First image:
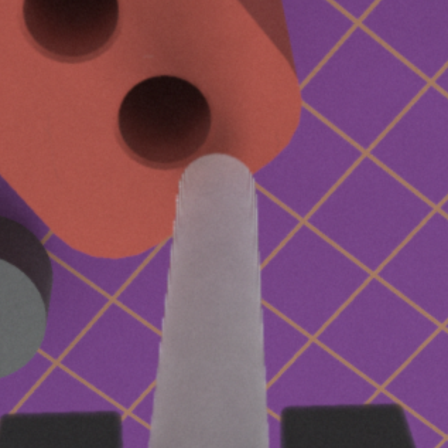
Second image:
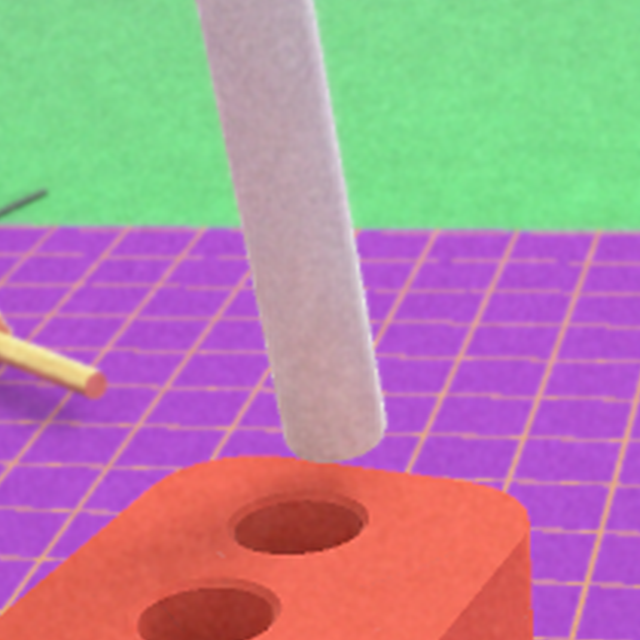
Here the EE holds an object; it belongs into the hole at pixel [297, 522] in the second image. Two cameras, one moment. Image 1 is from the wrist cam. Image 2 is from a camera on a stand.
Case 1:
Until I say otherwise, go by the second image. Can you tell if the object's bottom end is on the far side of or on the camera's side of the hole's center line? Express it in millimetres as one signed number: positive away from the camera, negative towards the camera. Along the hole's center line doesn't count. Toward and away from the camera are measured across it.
9.3

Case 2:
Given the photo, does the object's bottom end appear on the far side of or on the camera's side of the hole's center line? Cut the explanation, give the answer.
far side

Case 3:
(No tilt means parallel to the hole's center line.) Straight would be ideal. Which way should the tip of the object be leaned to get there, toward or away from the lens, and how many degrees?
Toward the lens, 4.6°

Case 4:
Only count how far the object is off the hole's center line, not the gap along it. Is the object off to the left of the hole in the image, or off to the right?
It's off to the right.

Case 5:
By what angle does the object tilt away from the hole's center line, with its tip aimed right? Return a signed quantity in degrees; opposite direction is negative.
5.8

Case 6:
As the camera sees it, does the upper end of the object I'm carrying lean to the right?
No
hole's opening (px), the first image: (164, 121)
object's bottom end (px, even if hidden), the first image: (217, 189)
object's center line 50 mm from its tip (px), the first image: (212, 329)
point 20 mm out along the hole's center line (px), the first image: (163, 182)
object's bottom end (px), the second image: (337, 439)
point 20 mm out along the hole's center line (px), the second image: (280, 320)
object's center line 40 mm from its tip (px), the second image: (261, 39)
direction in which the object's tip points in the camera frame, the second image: [0.17, 0.83, 0.53]
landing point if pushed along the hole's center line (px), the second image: (339, 476)
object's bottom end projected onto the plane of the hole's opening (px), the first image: (216, 177)

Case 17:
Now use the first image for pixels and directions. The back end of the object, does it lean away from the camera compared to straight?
No

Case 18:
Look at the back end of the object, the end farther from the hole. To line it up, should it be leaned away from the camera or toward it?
Away
